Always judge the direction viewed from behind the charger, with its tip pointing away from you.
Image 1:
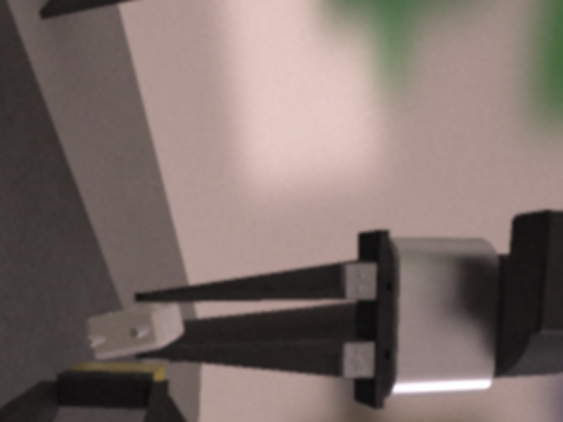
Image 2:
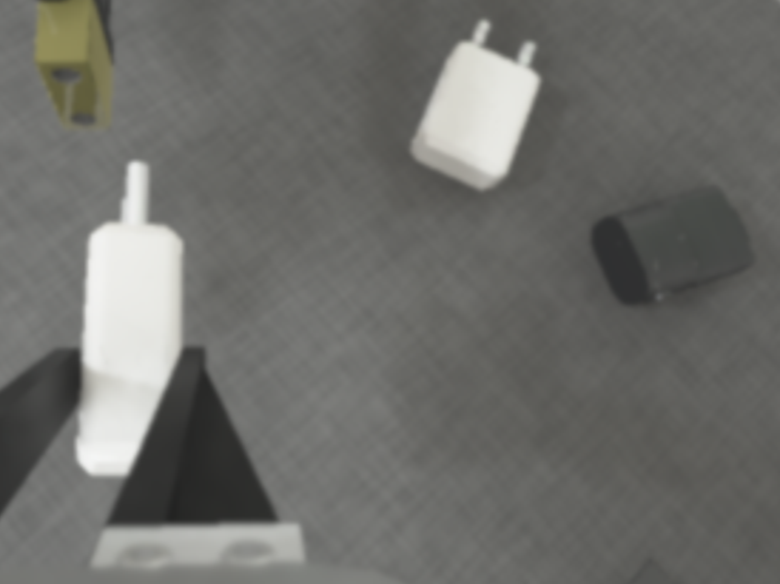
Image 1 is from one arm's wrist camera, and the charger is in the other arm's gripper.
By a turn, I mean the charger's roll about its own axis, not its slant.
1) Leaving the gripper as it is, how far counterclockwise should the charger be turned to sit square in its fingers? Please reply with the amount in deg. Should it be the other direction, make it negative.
12
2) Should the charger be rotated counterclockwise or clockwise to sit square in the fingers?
Counterclockwise
